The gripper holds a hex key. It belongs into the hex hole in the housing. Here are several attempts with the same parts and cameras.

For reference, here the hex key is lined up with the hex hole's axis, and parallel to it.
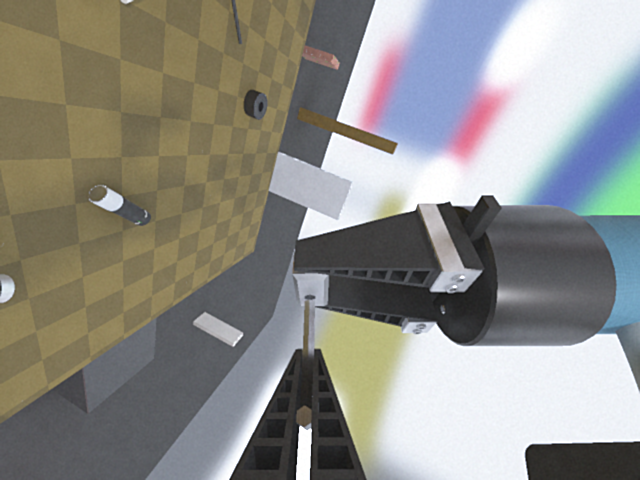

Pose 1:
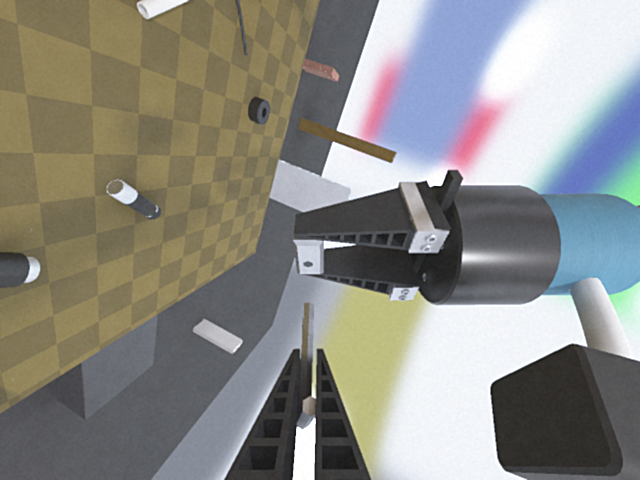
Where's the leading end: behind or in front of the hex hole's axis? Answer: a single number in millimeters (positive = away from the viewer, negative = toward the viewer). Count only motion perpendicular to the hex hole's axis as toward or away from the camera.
-1.2

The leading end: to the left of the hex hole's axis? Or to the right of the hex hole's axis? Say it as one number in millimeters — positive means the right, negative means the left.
1.3

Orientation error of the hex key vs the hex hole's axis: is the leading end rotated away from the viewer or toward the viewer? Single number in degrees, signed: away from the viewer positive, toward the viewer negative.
5
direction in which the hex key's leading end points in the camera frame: [0.00, -0.68, 0.74]

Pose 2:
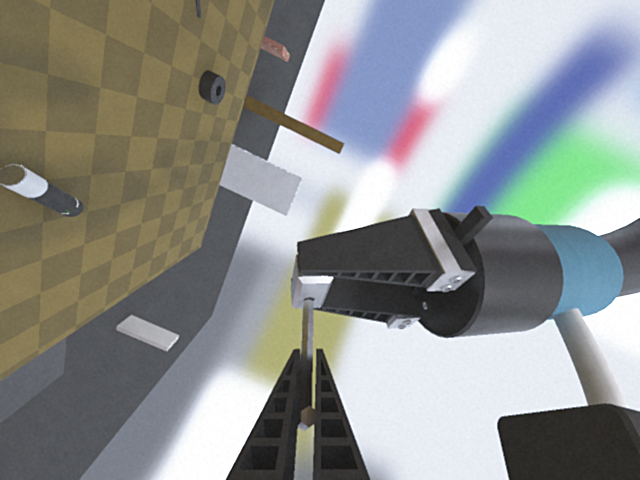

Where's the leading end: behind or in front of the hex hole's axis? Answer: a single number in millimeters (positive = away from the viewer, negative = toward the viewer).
1.2

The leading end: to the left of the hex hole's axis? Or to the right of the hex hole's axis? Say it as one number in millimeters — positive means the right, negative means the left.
-0.6

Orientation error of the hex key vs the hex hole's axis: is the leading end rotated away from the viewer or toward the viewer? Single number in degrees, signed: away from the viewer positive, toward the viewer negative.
2
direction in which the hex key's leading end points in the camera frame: [0.00, -0.76, 0.65]

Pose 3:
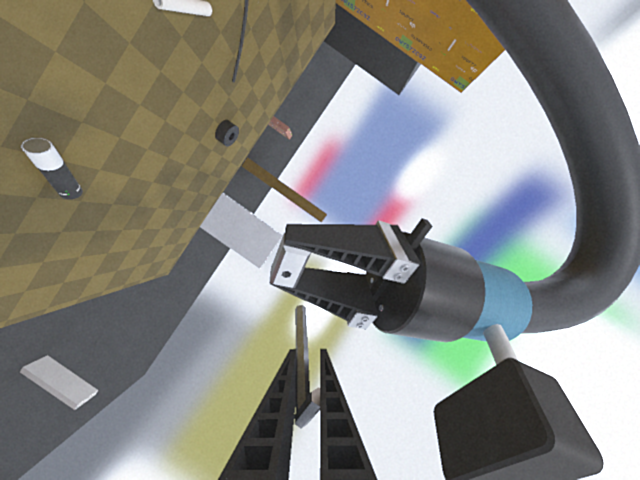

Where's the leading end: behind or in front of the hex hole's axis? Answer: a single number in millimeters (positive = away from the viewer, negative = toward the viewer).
1.3

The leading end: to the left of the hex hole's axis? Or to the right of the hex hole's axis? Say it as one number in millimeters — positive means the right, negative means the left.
8.6

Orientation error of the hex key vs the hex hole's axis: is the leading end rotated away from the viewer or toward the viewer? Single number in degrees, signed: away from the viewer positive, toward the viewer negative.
0
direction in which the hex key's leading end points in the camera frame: [-0.08, -0.60, 0.79]

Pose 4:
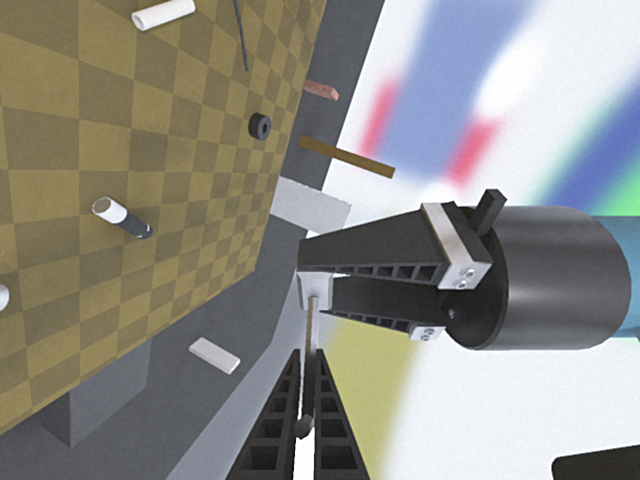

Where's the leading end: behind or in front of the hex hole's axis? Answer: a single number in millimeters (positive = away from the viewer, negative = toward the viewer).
-2.5

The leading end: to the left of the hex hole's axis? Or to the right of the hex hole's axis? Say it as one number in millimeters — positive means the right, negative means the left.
0.2

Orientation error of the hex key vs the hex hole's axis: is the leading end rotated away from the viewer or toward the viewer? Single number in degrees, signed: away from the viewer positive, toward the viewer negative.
-17
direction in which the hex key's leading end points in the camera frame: [0.04, -0.87, 0.49]

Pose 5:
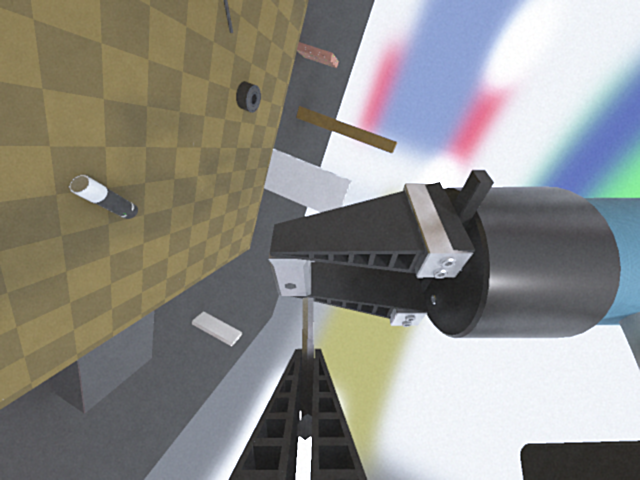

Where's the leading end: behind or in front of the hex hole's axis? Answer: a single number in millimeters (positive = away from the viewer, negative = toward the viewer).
6.1

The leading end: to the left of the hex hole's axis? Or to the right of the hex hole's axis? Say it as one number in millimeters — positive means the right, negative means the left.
9.9

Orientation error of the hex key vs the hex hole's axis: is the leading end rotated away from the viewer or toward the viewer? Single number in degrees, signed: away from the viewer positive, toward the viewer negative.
-11
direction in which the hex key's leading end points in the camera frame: [-0.02, -0.87, 0.49]

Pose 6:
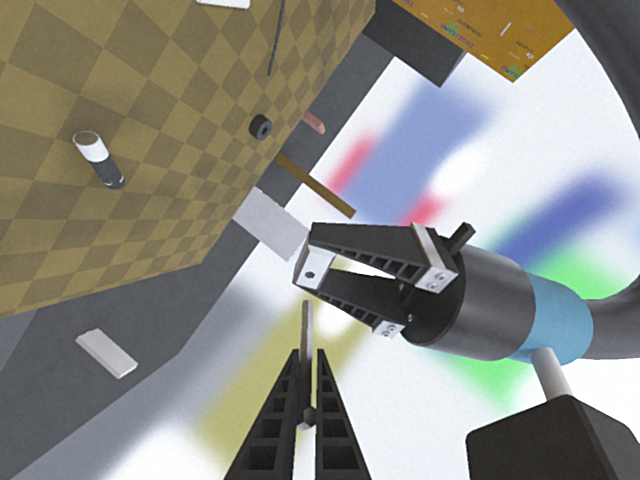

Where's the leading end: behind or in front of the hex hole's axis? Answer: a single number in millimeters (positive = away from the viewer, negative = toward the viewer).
0.1

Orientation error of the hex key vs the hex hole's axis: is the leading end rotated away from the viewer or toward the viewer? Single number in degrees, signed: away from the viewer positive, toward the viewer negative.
-11
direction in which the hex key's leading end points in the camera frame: [0.00, -0.76, 0.65]

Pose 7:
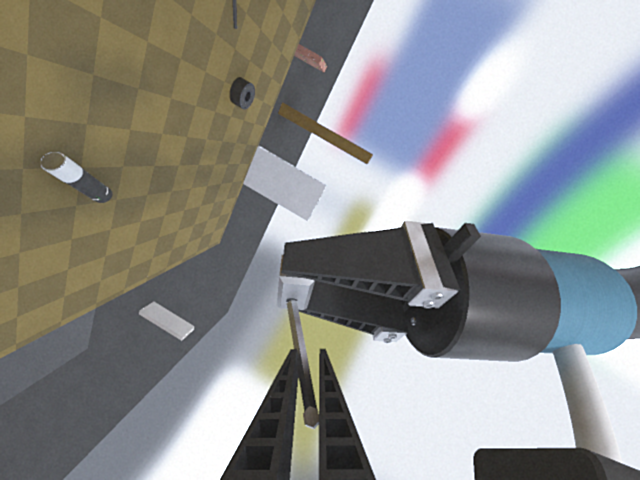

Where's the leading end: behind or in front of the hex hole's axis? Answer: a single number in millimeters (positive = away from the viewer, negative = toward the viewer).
-2.2

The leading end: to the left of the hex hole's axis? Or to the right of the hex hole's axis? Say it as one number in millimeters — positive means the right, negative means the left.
0.1

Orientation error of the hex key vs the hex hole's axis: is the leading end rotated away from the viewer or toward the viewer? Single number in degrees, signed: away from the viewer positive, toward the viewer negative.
0
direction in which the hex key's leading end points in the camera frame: [-0.23, -0.76, 0.60]
